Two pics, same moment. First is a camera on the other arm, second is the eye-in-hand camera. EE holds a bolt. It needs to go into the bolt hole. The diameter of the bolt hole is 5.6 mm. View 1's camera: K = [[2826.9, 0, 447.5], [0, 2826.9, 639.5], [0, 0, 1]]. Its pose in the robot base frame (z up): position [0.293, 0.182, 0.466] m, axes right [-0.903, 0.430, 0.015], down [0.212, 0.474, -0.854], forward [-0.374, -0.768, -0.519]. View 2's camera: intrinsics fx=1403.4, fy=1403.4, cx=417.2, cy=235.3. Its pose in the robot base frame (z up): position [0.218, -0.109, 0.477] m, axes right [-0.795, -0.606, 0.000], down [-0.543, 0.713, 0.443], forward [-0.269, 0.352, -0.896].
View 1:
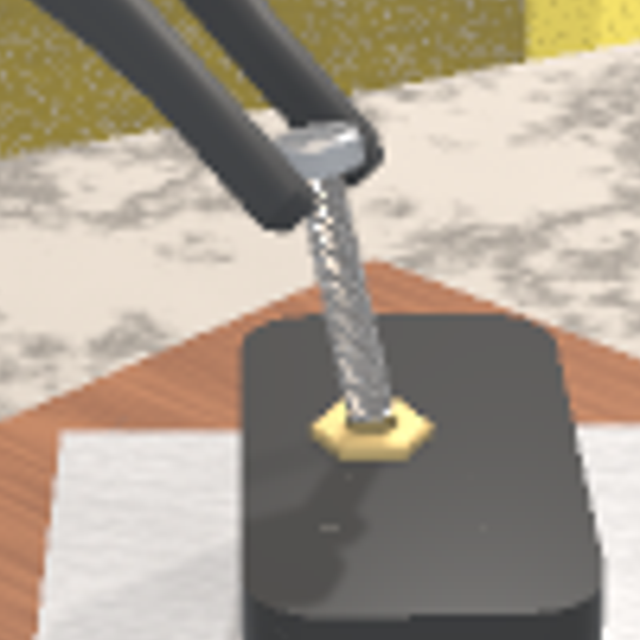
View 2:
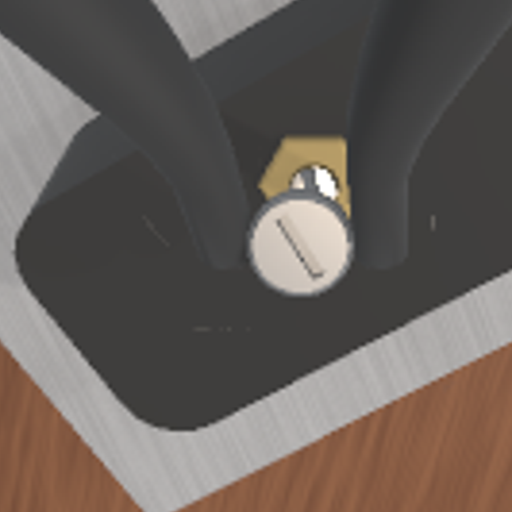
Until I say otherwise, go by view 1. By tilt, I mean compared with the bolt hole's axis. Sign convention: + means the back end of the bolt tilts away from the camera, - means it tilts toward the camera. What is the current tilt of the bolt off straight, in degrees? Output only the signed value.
+8
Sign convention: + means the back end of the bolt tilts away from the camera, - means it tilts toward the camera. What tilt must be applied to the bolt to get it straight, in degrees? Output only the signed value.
-8
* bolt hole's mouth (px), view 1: (371, 423)
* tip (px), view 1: (370, 414)
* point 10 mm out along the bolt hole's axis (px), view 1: (371, 333)
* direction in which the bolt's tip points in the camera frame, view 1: [0.19, 0.90, 0.39]
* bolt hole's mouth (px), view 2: (314, 186)
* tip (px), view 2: (314, 189)
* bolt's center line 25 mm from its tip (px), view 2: (302, 237)
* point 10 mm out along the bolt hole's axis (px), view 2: (308, 226)
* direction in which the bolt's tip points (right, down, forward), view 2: [-0.03, -0.21, 0.98]
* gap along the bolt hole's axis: 1.0 mm
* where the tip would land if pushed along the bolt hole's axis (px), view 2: (314, 185)
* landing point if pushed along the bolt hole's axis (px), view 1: (370, 422)
